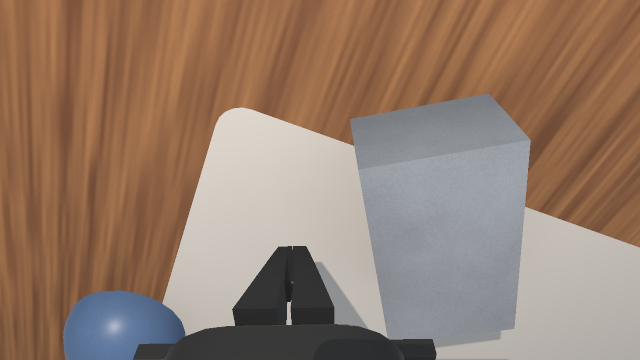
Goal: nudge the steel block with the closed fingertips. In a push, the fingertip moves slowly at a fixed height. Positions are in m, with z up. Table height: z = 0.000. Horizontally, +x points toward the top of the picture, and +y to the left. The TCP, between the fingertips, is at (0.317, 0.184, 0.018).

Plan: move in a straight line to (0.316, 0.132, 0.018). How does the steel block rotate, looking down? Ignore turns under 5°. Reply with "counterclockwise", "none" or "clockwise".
counterclockwise

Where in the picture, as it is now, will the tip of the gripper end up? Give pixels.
(425, 256)

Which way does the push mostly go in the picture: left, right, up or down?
right

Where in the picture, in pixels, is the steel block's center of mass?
(435, 228)
